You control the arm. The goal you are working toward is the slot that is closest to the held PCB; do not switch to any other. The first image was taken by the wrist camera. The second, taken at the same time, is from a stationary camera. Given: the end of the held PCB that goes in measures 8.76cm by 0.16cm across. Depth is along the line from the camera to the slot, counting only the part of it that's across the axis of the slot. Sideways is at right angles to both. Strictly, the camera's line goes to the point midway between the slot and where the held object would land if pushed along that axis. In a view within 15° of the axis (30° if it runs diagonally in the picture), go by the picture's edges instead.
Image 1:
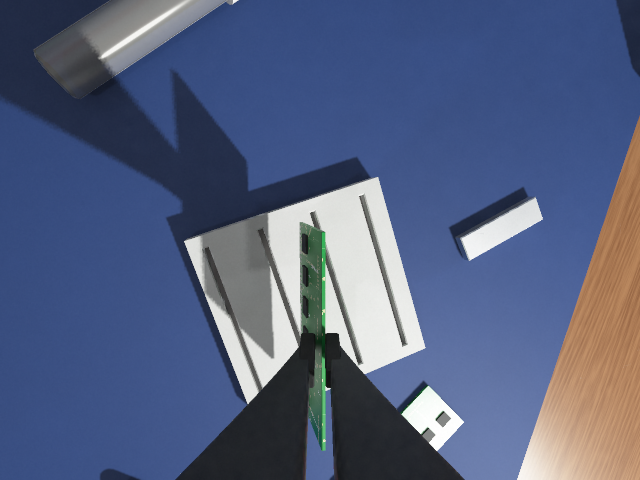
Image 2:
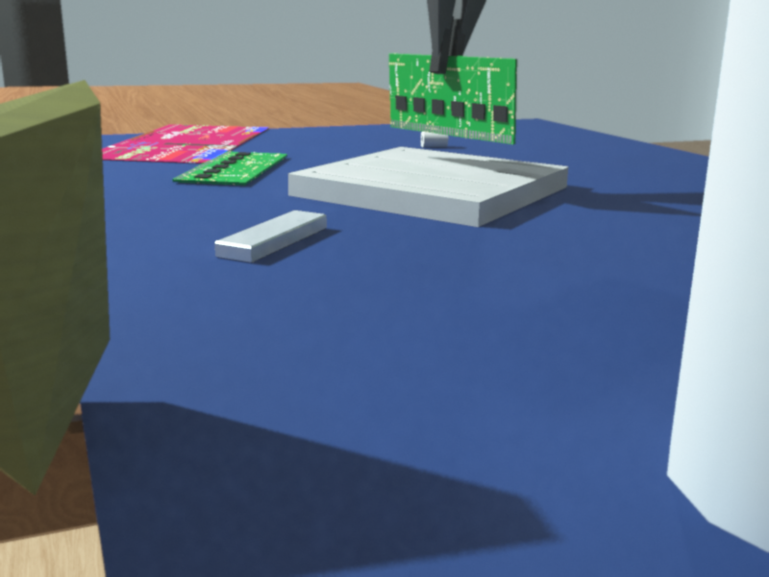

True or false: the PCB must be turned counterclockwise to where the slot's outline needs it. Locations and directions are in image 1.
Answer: True
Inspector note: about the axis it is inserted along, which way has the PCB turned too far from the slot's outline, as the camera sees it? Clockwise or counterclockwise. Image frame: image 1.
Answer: clockwise
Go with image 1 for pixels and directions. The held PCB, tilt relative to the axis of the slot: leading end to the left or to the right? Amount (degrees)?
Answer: 2° left
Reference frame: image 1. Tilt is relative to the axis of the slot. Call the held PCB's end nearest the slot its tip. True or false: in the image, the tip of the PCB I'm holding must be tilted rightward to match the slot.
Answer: True
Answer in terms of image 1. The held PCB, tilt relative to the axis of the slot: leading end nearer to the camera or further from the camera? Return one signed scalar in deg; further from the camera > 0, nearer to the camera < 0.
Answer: -2
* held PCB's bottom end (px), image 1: (301, 313)
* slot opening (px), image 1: (288, 309)
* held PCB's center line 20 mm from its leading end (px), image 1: (312, 328)
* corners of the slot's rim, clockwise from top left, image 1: (258, 232), (263, 230), (315, 380), (311, 382)
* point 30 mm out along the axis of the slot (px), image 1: (297, 330)
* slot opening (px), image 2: (448, 165)
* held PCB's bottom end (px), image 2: (448, 135)
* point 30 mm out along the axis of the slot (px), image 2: (451, 106)
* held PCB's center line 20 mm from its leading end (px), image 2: (448, 94)
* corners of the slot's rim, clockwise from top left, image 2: (377, 157), (379, 156), (528, 175), (525, 176)
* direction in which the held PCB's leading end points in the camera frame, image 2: [0.03, 0.94, 0.33]
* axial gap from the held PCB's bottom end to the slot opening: 16 mm
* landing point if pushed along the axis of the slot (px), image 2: (447, 167)
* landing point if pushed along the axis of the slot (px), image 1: (296, 303)
